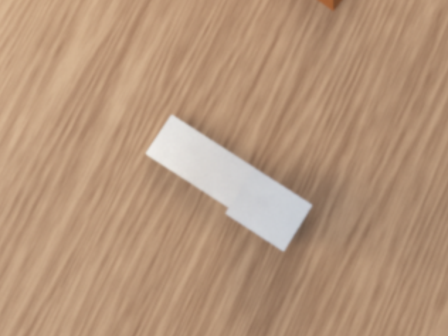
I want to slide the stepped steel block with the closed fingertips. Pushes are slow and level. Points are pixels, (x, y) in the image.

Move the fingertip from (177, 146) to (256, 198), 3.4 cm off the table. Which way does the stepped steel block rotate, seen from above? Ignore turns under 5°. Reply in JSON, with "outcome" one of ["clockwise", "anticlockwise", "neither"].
{"outcome": "neither"}

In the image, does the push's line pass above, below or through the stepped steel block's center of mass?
Through it
